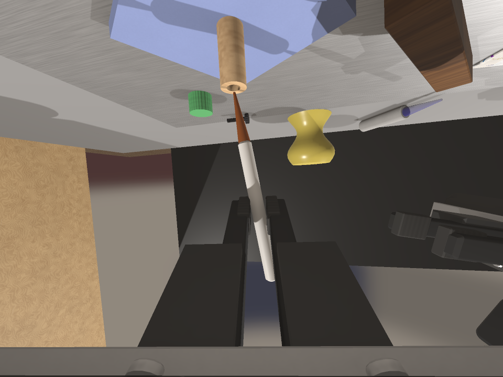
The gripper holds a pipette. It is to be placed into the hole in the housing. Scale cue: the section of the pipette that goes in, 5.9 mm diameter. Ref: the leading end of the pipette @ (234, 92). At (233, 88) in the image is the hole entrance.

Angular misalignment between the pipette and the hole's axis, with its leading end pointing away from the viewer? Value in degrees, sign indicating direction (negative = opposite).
+1
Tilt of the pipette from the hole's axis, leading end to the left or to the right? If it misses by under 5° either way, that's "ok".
left
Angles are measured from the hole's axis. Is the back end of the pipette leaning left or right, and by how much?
Right, 8°
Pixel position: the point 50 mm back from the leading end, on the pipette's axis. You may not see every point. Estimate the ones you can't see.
(254, 193)
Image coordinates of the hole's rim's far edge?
(233, 91)
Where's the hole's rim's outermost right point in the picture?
(240, 87)
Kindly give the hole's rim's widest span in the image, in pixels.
14 px
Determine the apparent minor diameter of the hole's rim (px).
7 px
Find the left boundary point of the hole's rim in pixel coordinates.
(226, 88)
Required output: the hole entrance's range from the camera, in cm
10.2 cm
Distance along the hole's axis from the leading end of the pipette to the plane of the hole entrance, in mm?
1.7 mm
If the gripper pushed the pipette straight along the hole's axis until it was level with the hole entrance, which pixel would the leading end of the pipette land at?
(234, 88)
